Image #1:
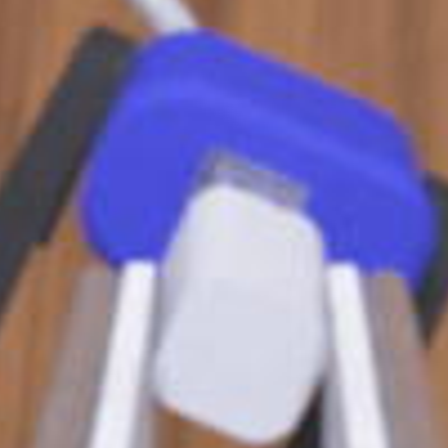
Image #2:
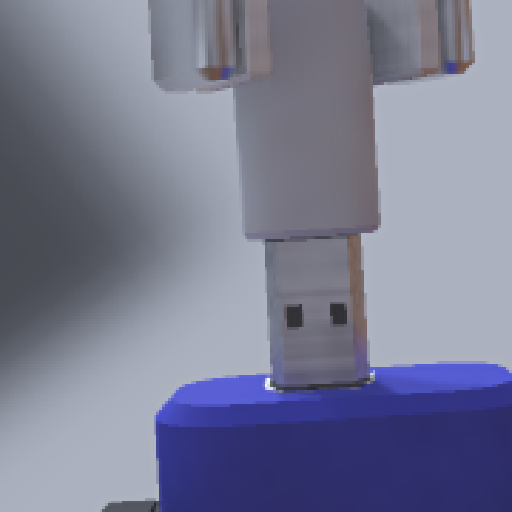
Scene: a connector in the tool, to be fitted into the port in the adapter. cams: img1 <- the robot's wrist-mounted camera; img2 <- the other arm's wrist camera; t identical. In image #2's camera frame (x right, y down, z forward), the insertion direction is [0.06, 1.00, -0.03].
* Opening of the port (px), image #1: [240, 211]
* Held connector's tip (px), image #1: [241, 212]
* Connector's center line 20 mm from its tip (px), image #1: [240, 297]
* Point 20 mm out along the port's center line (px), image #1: [239, 295]
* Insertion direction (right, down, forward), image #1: [0.02, -0.28, 0.96]
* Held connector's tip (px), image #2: [321, 380]
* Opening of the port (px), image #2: [319, 382]
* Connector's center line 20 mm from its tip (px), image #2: [306, 137]
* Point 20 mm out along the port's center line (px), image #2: [304, 139]
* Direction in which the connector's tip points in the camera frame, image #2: [0.06, 1.00, -0.03]
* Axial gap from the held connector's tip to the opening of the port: 0.2 mm
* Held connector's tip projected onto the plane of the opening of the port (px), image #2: [321, 382]
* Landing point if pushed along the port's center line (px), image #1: [241, 211]
